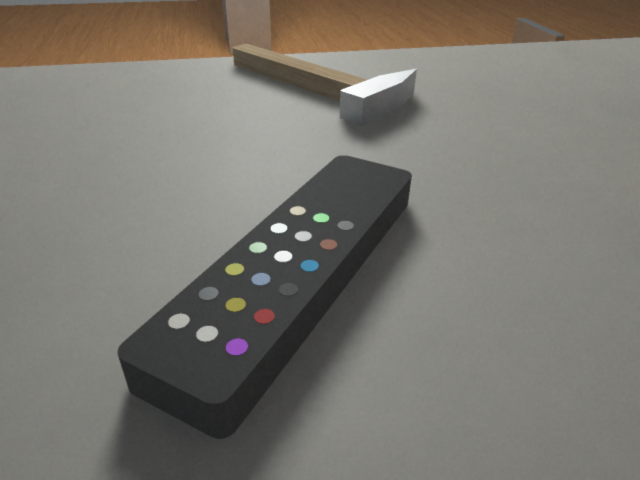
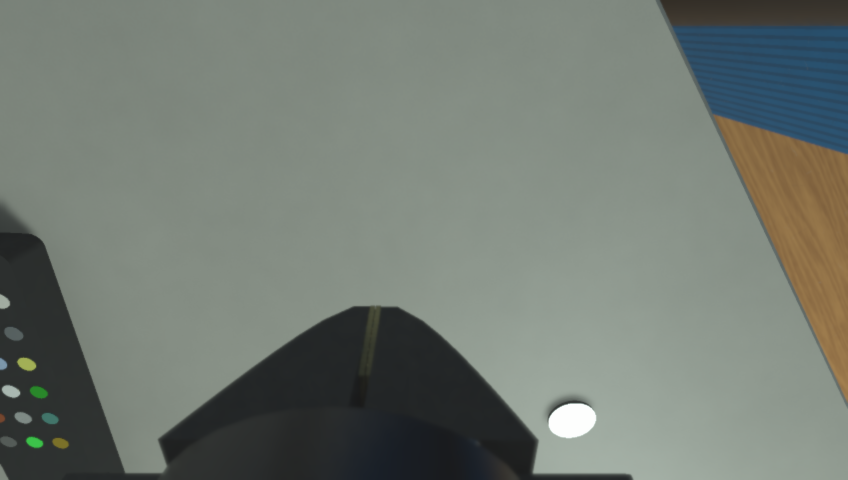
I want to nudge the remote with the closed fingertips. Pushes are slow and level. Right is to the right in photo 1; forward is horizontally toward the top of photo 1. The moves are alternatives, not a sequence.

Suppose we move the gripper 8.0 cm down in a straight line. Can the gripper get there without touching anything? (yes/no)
no

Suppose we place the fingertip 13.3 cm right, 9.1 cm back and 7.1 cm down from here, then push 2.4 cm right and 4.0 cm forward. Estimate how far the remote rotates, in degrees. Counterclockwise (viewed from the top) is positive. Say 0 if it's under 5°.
0

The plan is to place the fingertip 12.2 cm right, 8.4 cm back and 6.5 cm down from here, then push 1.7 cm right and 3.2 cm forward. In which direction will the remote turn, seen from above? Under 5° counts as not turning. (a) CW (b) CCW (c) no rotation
c

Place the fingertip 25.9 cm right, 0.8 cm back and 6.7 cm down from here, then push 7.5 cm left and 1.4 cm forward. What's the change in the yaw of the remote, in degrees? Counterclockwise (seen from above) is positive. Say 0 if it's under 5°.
0

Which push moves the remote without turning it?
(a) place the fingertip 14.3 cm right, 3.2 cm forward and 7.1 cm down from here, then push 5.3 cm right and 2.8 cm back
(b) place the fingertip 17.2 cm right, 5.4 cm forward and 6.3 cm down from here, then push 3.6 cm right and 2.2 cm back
(a)

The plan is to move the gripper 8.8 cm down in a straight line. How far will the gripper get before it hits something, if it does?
About 7.6 cm
